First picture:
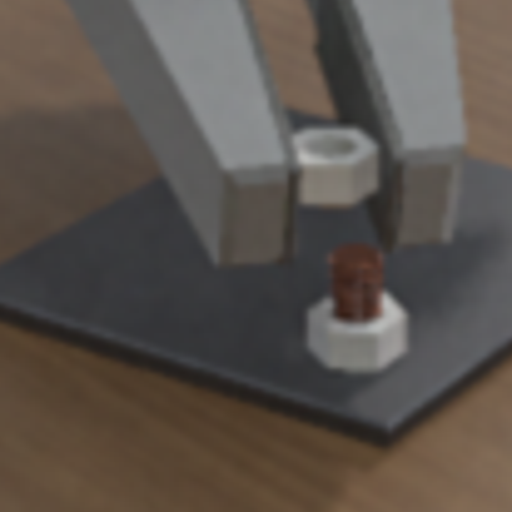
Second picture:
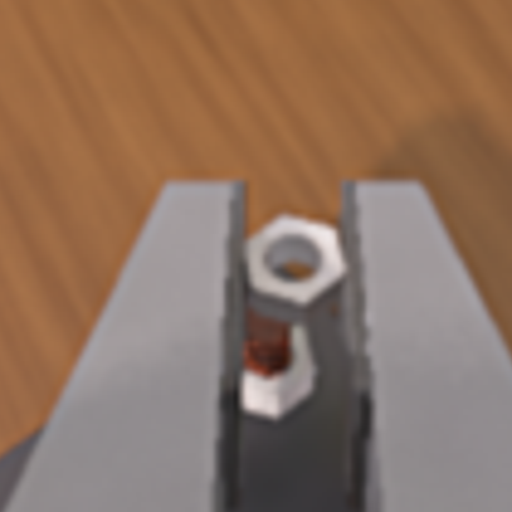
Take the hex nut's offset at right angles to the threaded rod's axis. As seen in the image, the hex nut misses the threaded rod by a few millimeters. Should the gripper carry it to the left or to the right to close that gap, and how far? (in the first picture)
To the right, 3.0 mm
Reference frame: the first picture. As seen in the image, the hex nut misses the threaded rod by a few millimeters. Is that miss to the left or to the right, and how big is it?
To the left, 3.0 mm
